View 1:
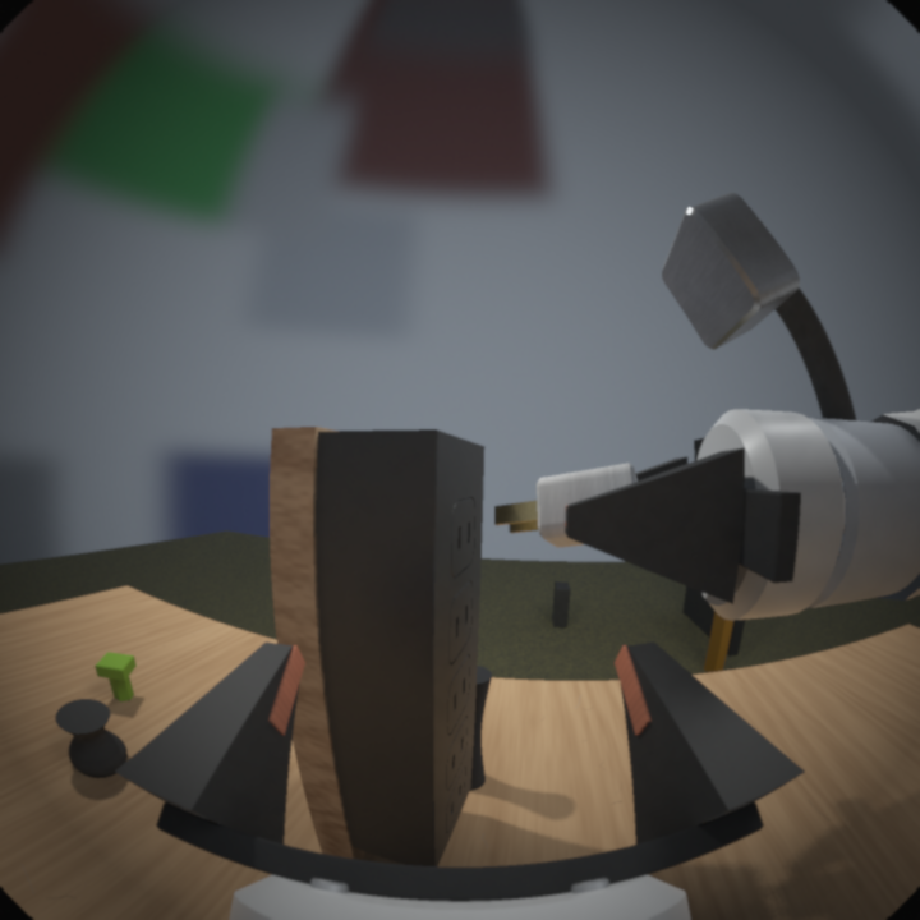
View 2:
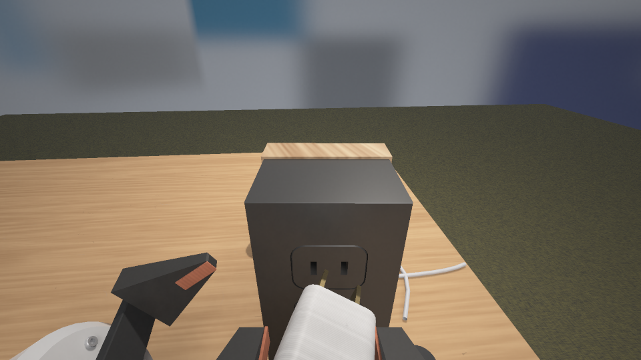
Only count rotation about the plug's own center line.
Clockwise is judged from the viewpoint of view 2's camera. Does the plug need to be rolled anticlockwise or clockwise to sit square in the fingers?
anticlockwise

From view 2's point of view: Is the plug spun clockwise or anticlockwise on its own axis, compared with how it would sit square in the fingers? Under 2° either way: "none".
clockwise

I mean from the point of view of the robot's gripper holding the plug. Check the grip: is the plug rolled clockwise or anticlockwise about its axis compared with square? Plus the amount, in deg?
clockwise, 21°

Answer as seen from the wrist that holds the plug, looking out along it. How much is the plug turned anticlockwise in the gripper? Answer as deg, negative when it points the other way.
-21
